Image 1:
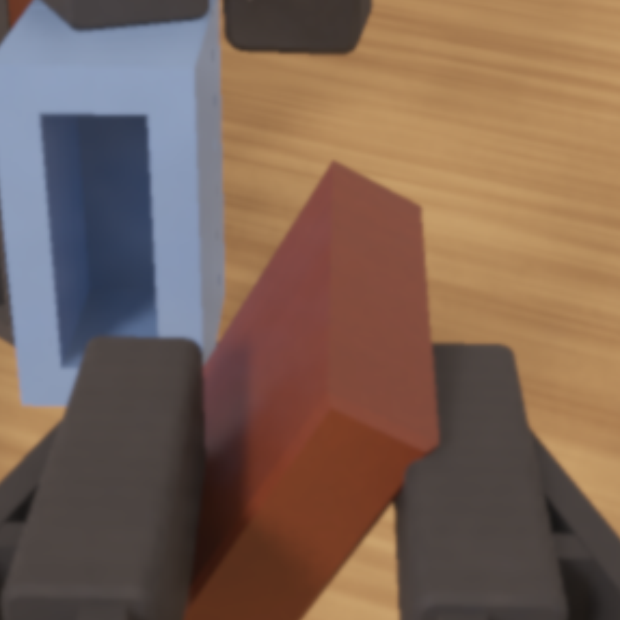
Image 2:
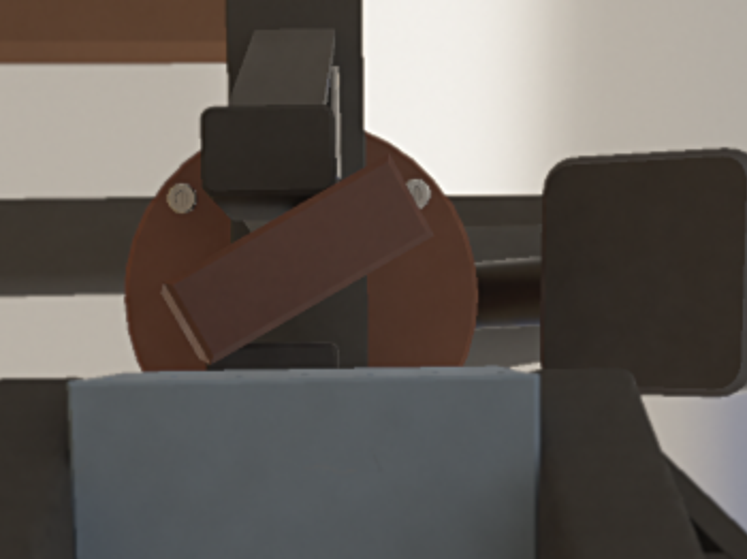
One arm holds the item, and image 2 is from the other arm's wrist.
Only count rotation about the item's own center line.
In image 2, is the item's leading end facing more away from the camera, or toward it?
toward
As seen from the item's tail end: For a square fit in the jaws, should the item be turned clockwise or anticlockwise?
anticlockwise
